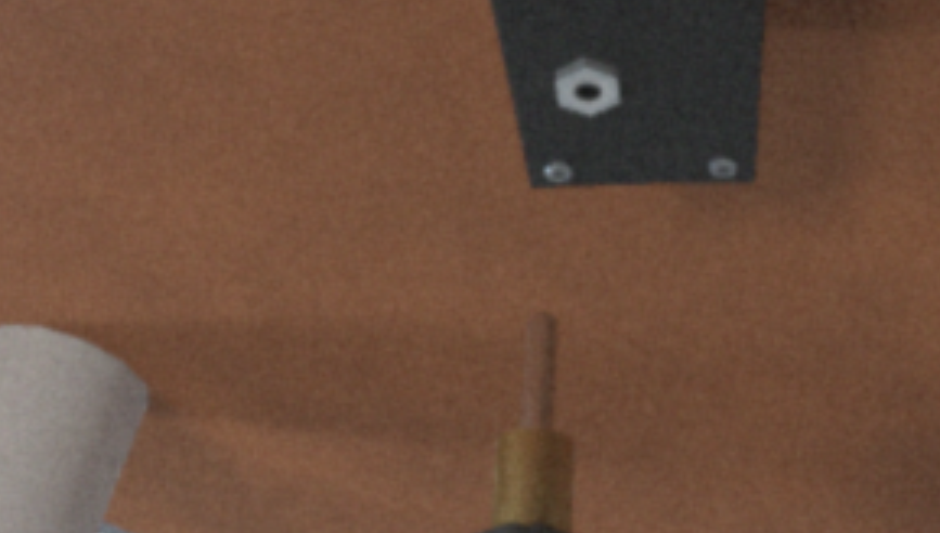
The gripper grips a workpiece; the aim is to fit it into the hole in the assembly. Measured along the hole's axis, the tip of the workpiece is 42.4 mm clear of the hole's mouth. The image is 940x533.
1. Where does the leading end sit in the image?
(543, 318)
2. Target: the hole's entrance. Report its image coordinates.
(587, 92)
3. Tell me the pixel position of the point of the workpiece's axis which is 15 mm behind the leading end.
(537, 422)
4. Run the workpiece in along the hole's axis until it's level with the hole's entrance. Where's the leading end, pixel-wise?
(552, 85)
